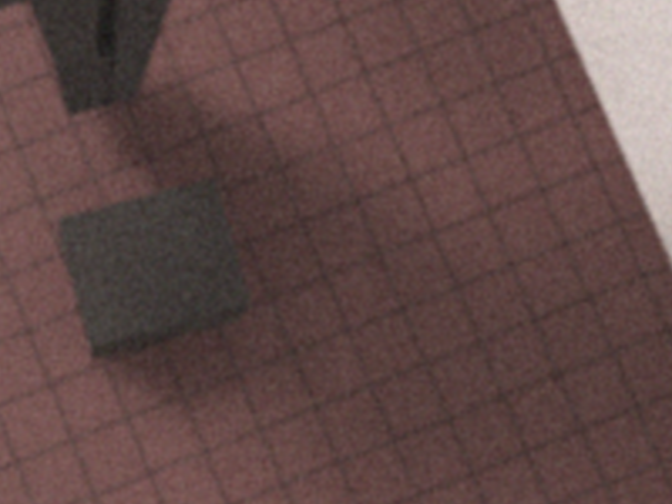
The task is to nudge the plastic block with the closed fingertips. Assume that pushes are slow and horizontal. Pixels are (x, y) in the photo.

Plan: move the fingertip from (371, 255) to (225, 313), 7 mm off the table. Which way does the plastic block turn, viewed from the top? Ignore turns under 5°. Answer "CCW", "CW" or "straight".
CW
